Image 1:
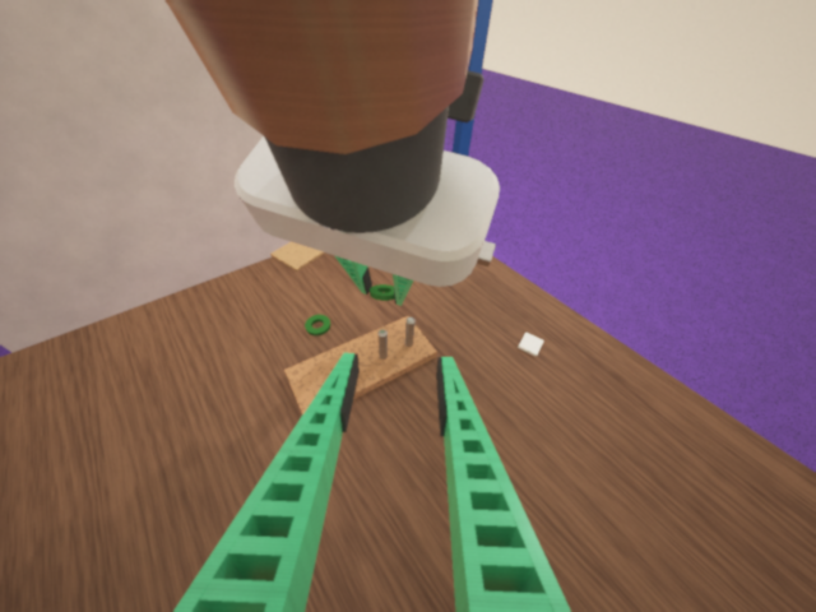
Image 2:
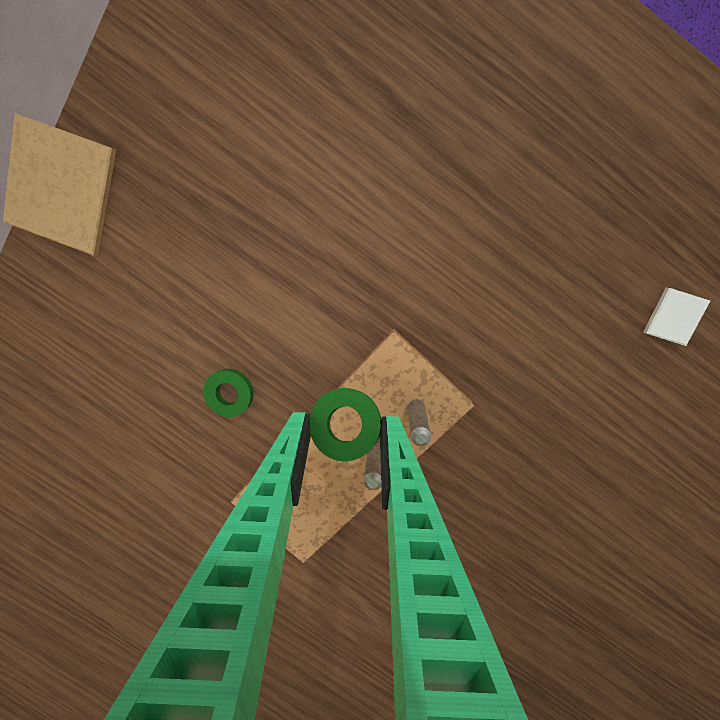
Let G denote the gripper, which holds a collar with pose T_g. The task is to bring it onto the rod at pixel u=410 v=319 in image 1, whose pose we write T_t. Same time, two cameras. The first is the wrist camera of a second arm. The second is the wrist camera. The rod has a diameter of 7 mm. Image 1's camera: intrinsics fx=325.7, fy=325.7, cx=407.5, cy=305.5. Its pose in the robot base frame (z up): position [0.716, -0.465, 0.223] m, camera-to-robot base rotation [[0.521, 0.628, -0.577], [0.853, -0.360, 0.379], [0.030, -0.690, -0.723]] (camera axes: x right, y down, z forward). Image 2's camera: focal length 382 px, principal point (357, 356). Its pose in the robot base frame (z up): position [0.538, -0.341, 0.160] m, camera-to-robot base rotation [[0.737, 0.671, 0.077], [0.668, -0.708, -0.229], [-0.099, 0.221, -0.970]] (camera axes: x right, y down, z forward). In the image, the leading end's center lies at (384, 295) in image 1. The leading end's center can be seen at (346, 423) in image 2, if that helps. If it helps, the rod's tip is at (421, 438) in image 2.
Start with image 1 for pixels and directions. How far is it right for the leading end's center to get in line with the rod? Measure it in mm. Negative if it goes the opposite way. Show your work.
Leading end at (384, 295), rod at (410, 319)
Gap along the axis ≈ 10.0 mm
Pushed straight on, it lands at (384, 304)
Its miss has a component of 26.2 px left
Scale that way ≈ 1.31 px/mm
Offset = 26.2 / 1.31 = 20.0 mm
So: 20.0
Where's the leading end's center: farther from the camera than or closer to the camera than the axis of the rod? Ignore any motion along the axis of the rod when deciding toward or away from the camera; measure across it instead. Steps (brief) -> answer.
Image 1: leading end at (384, 295), rod at (410, 319)
Image 2: leading end at (346, 423), rod at (421, 438)
Let g be the gap along the axis, d the offset away from image 1's camera, and s the offset to the right in image 1
s ≈ -20.0 mm
In image 1 it looks 17.2 mm out along the axis: 0.66 g + 0.75 d + 0.05 s = 17.2
In image 2 it looks -7.1 mm out along the axis: 0.42 g - 0.9 d - 0.12 s = -7.1
Solving: g = 10.2 mm, d = 15.3 mm
So: Farther
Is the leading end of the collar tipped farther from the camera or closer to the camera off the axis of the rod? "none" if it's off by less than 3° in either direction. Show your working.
If it were straight, the collar would be seen about 46° from end-on
It's seen about 66° from end-on
Its rear end leans 66 - 46 = 20° farther from the camera, so its leading end points closer to the camera
So: Closer
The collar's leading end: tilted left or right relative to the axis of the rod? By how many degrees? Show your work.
Leading end at (384, 295)
10 mm back along its center line: (384, 282)
If it were straight, that would be at (383, 285)
The difference has a component of 0.5 px right
At about 1.36 px/mm, that's 0.5 / 1.36 = 0.4 mm
Its rear end leans asin(0.4 / 10) = 2° that way, so its leading end points left
So: 2° left
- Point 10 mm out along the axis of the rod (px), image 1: (411, 310)
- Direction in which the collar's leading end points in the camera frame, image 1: [-0.06, 0.90, 0.43]
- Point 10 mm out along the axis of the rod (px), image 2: (423, 452)
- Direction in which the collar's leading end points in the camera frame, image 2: [0.16, 0.14, 0.98]
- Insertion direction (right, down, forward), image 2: [0.10, -0.22, 0.97]
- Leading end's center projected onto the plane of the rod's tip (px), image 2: (350, 411)
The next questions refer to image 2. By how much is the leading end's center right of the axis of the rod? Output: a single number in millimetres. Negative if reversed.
-24.1
